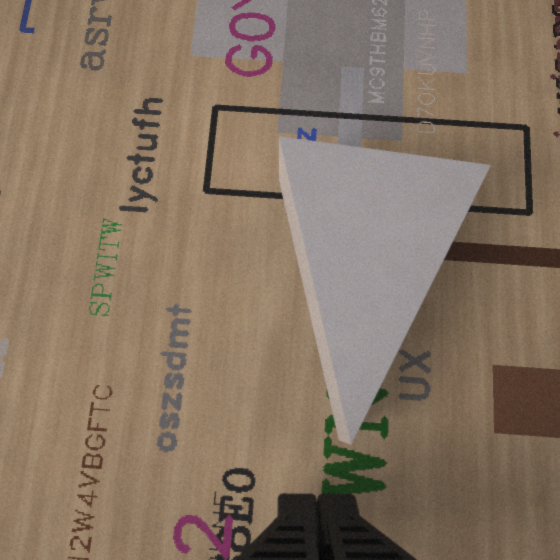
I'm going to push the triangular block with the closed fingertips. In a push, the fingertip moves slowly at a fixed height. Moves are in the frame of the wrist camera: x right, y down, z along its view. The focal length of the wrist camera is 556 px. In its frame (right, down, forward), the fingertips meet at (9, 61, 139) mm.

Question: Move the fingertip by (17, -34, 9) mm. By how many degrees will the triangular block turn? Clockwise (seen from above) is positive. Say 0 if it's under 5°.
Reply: -10
